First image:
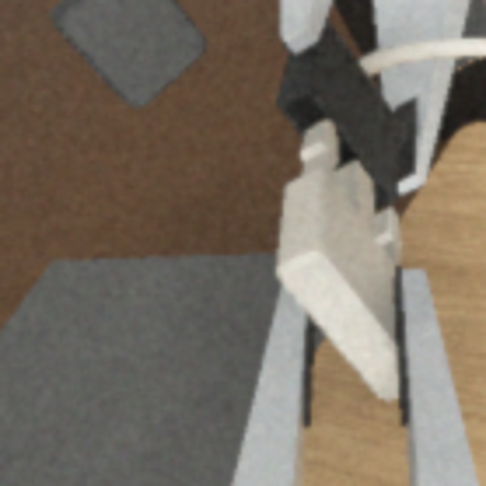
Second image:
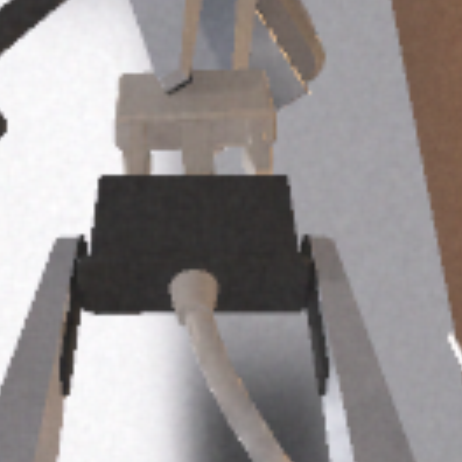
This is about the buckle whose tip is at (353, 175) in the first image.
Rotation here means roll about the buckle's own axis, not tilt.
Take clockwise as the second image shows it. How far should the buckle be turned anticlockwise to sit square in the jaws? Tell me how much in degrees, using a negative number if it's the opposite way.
31
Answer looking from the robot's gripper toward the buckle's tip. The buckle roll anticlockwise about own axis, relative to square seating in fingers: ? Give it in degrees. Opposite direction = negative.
31
